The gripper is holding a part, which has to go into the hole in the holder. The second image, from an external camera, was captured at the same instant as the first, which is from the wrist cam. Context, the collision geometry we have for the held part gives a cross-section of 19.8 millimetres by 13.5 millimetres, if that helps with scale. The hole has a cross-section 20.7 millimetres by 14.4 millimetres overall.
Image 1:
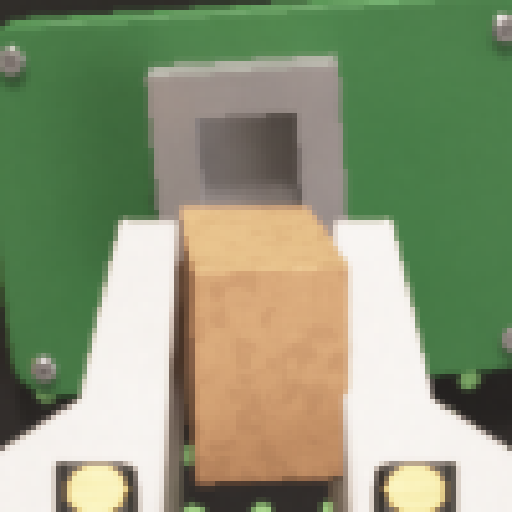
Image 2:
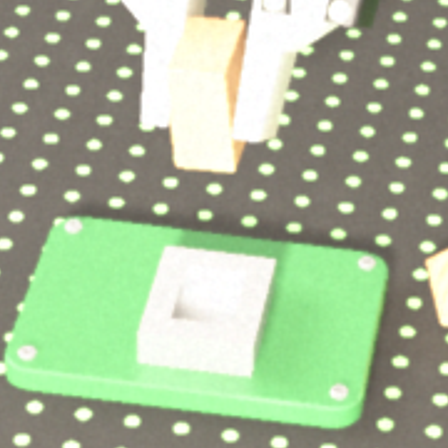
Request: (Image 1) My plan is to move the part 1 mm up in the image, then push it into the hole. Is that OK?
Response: No. Tilt the part's tail end 5° left and 5° down in the image, pivoting on its leading end. Roll it 4° counterclockwise, as seen from its tail end. Then make that move, and push it straight in.
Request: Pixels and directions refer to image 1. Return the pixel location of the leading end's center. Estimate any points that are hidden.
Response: [244, 296]
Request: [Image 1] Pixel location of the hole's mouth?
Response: [250, 185]
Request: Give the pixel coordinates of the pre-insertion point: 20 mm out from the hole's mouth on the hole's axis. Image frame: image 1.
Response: [249, 224]
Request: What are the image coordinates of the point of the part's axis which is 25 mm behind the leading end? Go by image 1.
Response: [268, 367]
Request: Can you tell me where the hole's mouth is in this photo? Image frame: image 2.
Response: [208, 295]
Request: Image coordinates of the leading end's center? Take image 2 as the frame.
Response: [216, 142]
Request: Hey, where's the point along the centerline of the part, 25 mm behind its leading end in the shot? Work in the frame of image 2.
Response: [206, 56]
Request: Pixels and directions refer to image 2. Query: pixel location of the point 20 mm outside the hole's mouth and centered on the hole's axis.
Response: [210, 228]
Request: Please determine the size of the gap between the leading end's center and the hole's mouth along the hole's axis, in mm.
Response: 45 mm
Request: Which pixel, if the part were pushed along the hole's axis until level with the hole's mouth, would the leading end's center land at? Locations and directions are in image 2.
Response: [211, 293]
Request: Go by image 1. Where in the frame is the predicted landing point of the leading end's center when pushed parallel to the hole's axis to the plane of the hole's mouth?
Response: [246, 191]
